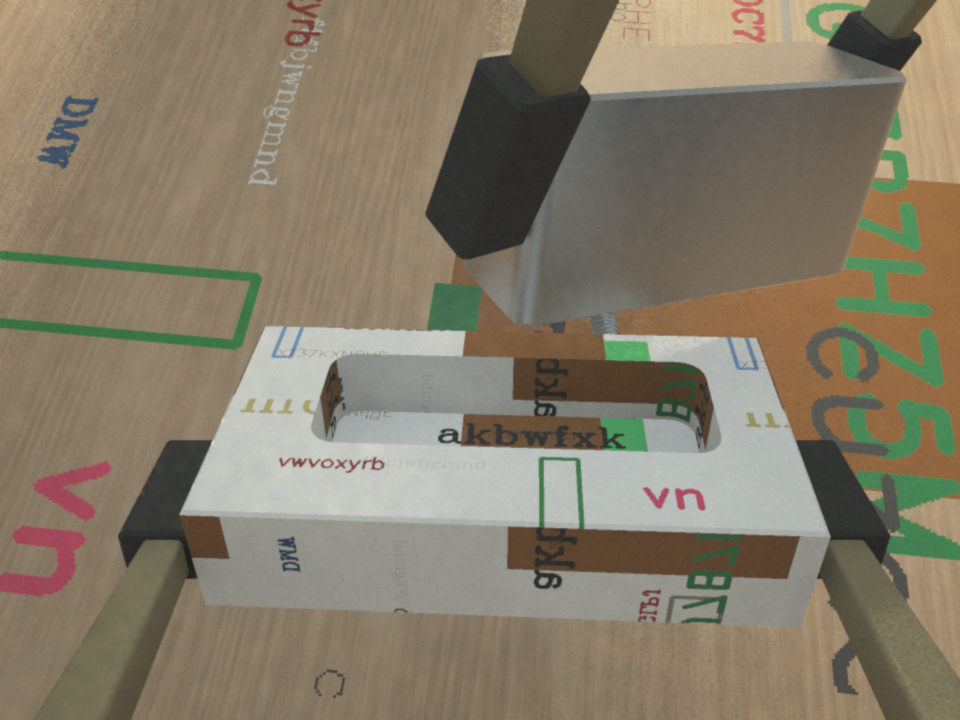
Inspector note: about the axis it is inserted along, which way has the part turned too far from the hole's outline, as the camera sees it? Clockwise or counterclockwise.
counterclockwise
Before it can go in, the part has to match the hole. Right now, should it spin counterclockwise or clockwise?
clockwise
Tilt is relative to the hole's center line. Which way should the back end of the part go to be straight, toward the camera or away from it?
Toward the camera, by 4°.
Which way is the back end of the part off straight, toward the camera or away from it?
Away from the camera, by 4°.
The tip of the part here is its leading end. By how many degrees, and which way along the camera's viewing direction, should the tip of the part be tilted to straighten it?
4° away from the camera
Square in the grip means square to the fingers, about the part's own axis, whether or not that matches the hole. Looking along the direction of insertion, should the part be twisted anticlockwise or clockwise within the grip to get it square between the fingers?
anticlockwise
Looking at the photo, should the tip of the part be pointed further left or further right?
It should be pointed further right.
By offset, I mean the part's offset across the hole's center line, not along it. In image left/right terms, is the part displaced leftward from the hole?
No
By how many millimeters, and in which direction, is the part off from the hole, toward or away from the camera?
12.6 mm away from the camera
